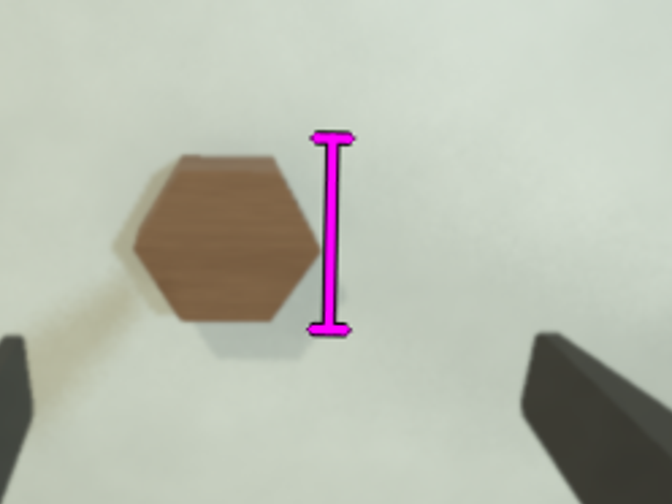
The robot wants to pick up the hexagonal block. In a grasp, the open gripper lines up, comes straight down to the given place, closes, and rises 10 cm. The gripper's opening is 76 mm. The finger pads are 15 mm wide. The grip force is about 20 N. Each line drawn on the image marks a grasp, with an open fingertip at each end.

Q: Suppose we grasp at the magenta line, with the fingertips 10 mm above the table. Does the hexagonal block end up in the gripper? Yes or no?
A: No
